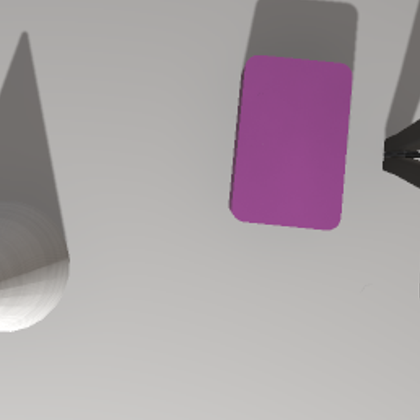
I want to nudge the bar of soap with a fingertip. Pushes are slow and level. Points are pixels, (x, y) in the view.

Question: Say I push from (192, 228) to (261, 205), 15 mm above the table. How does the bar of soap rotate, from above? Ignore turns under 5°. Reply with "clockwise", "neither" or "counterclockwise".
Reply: counterclockwise
